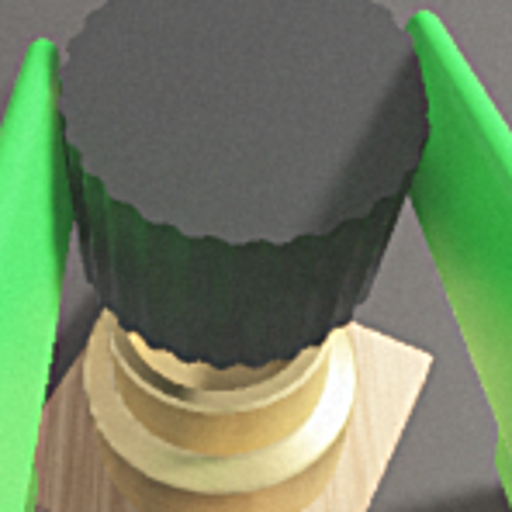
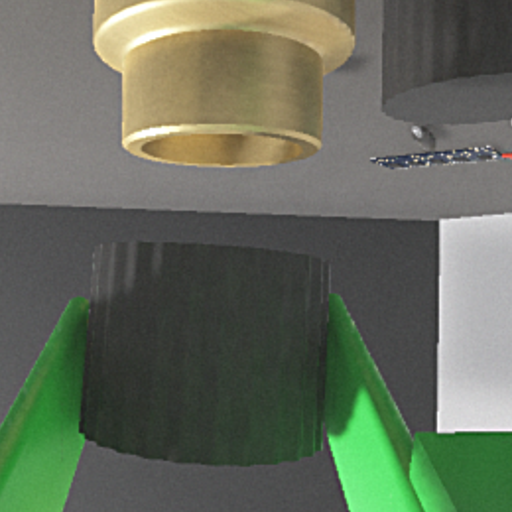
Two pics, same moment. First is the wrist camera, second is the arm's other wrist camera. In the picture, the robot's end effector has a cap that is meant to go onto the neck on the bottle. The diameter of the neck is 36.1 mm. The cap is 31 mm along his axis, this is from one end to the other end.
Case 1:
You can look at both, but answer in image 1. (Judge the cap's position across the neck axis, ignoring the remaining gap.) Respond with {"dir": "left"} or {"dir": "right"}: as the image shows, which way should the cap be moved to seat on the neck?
{"dir": "left"}
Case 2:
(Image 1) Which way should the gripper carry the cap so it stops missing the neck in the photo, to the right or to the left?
It should carry it to the left.
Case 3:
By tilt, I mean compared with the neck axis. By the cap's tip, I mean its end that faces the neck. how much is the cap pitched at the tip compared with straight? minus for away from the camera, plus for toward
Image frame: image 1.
-5°
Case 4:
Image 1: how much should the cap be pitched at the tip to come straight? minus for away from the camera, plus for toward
+5°
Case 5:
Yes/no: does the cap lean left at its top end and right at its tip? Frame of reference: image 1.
no
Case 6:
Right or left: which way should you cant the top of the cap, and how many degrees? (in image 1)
Left, 3 degrees
